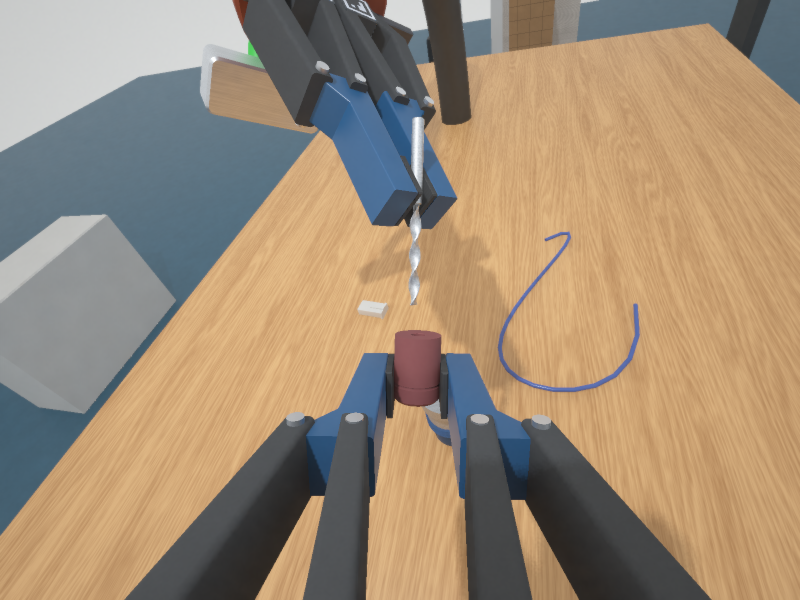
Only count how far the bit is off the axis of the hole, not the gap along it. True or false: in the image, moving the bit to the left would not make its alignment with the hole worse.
False
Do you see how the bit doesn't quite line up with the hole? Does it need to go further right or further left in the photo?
It needs to go further right.
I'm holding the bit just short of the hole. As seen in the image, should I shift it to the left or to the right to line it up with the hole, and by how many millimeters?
To the right, 1.9 mm
